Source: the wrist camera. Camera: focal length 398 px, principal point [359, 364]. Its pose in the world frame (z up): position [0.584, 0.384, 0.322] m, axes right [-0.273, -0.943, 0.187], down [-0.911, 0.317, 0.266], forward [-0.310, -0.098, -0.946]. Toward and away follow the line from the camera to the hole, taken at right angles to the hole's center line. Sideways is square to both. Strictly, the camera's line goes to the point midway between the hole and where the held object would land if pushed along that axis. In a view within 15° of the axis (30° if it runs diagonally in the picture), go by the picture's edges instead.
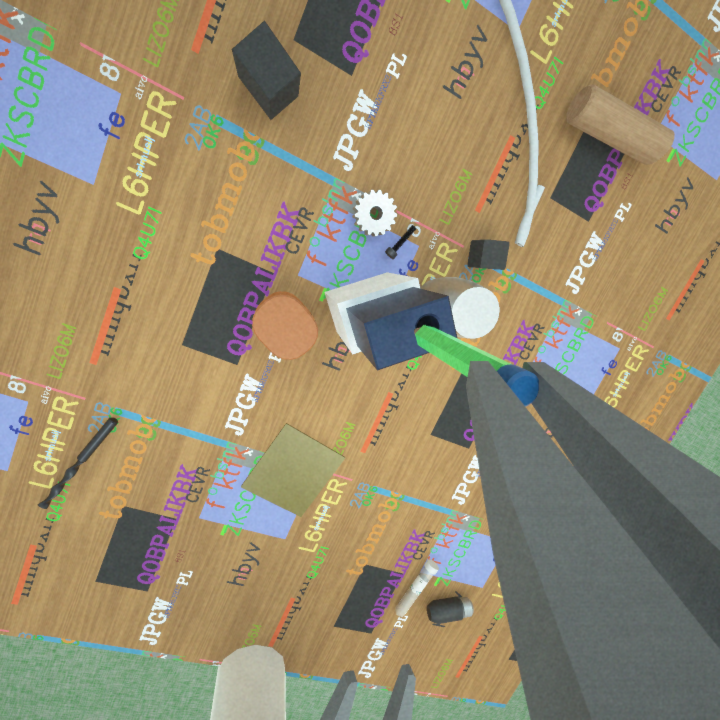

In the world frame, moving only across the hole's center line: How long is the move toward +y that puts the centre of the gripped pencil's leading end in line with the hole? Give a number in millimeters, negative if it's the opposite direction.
-9.2
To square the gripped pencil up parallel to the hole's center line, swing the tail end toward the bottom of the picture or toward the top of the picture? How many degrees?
0°
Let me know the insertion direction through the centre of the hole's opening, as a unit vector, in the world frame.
[0.00, 0.00, -1.00]
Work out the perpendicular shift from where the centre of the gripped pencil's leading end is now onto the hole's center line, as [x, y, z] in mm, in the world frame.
[-3.4, -9.2, 0.0]
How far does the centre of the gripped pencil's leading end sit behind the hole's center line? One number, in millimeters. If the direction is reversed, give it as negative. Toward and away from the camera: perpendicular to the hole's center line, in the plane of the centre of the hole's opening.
-9.0
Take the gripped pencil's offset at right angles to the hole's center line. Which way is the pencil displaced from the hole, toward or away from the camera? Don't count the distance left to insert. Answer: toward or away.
toward
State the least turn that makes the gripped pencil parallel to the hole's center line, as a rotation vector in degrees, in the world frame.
[0, 0, 0]
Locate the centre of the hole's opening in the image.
[428, 328]
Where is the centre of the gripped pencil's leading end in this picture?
[414, 330]
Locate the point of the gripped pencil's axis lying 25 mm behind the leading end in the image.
[434, 340]
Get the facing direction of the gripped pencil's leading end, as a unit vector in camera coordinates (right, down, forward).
[-0.19, -0.26, 0.95]
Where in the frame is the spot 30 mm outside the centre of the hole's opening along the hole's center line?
[453, 340]
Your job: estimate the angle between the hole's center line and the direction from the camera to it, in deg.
23
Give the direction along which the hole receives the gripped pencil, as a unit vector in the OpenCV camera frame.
[-0.19, -0.27, 0.95]
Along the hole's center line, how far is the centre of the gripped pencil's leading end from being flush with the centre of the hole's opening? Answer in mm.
7.6 mm
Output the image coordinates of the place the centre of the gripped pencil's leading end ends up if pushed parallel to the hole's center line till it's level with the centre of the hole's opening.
[409, 327]
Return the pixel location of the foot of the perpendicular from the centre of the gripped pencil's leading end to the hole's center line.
[434, 330]
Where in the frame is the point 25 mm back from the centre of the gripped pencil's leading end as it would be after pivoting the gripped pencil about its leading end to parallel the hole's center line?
[433, 340]
